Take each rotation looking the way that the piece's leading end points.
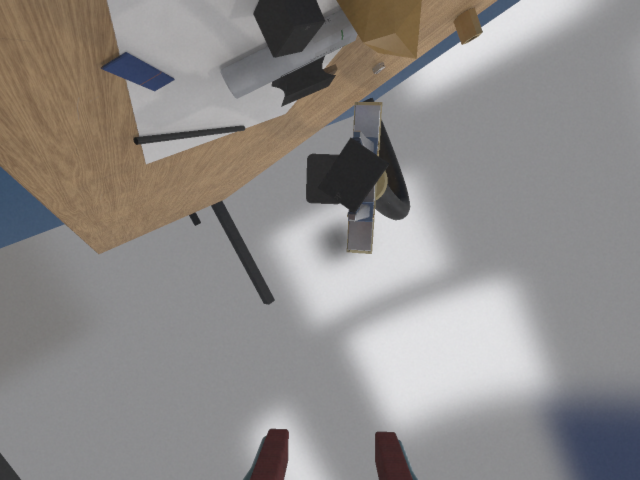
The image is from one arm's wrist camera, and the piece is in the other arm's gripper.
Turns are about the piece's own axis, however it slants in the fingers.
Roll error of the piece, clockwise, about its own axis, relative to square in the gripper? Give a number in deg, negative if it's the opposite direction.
-32
